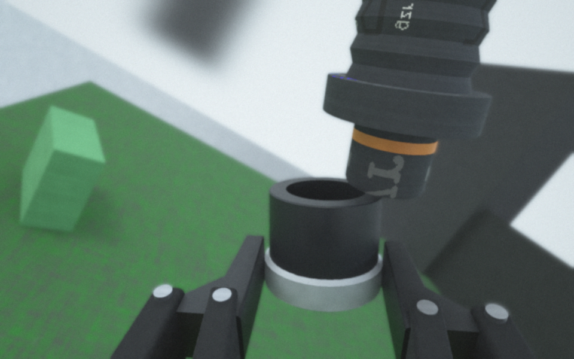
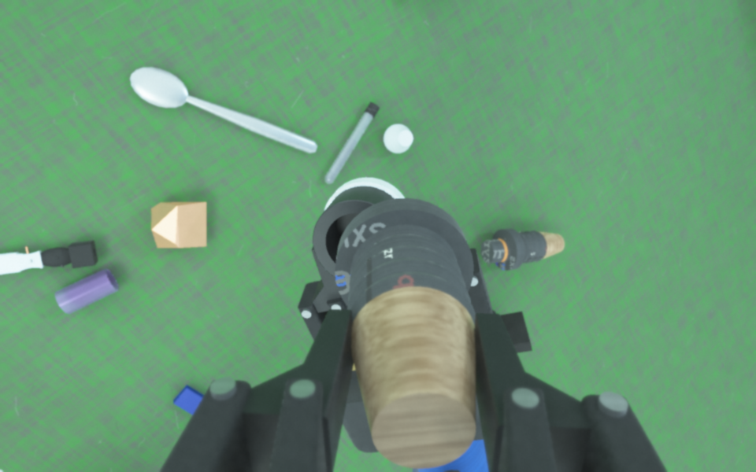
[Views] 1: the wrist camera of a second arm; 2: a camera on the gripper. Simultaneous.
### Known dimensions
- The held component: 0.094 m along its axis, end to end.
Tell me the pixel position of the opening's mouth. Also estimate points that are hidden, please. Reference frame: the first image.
(325, 189)

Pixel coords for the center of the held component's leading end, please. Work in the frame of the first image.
(382, 183)

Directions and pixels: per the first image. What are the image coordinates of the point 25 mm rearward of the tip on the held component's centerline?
(401, 103)

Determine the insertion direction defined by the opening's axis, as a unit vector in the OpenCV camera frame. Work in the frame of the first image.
[-0.01, 0.97, 0.24]

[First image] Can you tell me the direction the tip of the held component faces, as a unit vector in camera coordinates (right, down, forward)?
[-0.11, 0.93, 0.36]

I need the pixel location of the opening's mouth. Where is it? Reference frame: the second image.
(356, 243)

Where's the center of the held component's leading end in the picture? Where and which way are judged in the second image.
(399, 233)

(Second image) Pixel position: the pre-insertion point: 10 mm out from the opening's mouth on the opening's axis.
(351, 253)

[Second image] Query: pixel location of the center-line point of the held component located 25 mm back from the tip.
(403, 265)

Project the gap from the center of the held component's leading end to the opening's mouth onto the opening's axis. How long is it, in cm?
0.22 cm

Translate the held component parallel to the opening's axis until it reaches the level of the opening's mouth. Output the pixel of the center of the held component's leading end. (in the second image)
(399, 231)

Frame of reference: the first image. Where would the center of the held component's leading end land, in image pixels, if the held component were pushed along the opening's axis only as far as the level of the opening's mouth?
(382, 190)

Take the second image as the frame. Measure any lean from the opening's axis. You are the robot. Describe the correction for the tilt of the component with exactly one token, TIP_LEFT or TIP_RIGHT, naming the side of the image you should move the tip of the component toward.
TIP_RIGHT

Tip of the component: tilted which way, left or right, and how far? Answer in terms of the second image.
9° to the left

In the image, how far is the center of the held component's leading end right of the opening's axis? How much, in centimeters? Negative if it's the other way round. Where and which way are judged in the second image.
+1.40

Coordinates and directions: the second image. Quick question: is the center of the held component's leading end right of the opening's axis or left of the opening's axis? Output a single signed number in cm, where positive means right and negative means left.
+1.40

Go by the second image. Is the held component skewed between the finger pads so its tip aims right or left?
left

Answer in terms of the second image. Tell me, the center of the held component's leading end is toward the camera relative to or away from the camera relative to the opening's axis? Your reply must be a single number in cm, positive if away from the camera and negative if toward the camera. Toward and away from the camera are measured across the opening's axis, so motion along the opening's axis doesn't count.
-1.11

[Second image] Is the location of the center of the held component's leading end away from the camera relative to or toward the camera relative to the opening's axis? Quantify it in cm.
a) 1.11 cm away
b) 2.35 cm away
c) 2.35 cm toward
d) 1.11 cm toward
d

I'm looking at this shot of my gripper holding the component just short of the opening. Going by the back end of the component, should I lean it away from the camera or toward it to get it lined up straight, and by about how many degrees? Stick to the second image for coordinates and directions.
Toward the camera, 2°

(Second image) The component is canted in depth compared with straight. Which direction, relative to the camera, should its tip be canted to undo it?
Away from the camera

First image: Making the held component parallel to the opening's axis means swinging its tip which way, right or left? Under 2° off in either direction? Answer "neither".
right
